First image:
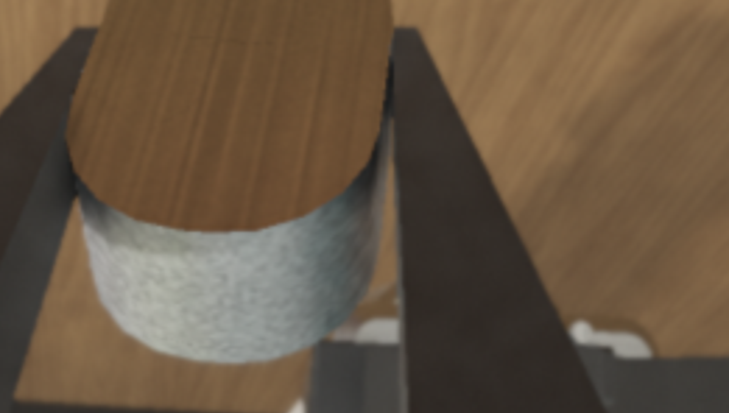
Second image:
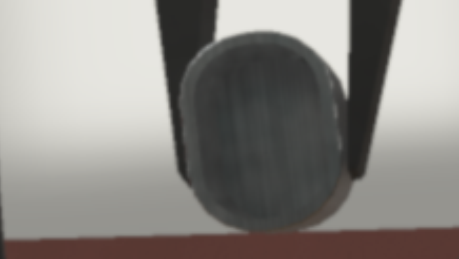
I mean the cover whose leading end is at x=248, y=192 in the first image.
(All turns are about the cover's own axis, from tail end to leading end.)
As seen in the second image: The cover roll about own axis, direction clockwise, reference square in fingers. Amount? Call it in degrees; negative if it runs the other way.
-6

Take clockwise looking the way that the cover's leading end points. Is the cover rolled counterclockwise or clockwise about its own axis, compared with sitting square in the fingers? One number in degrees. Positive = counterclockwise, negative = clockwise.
-6
